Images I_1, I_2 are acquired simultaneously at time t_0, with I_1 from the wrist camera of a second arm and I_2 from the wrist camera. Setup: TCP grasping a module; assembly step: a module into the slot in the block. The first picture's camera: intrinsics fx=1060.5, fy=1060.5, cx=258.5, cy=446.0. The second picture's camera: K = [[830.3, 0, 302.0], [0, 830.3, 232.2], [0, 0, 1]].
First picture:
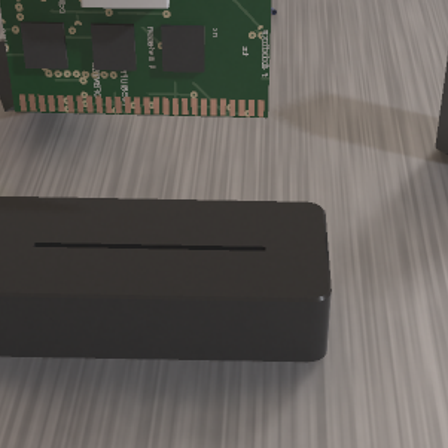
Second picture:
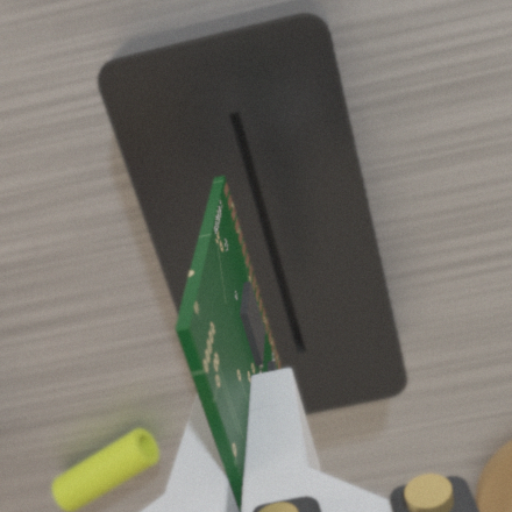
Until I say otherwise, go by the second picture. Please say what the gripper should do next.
It's lined up and straight, so slide it straight in.

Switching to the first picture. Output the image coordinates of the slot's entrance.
[150, 246]

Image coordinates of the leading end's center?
[141, 113]

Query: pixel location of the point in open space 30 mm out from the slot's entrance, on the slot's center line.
[142, 124]

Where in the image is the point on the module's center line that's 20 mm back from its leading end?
[136, 18]

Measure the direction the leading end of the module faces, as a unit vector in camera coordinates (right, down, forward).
[-0.02, 0.75, 0.67]

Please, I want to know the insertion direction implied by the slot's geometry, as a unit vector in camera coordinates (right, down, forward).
[-0.02, 0.74, 0.67]

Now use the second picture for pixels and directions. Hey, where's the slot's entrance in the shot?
[270, 240]

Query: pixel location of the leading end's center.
[264, 326]

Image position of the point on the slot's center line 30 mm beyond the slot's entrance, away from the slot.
[265, 318]

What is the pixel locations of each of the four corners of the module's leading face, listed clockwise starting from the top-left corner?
[215, 181], [226, 179], [306, 449], [297, 451]

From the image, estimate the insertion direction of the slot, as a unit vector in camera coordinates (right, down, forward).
[-0.01, -0.42, 0.91]

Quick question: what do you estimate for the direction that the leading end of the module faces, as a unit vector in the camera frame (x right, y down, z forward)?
[0.00, -0.42, 0.91]

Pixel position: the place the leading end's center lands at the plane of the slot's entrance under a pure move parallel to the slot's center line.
[270, 241]

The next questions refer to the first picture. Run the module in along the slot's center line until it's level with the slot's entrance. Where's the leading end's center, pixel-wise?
[149, 246]

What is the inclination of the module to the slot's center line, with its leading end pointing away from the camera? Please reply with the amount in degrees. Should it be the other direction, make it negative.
0

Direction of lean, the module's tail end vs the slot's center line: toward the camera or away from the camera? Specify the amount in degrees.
0°
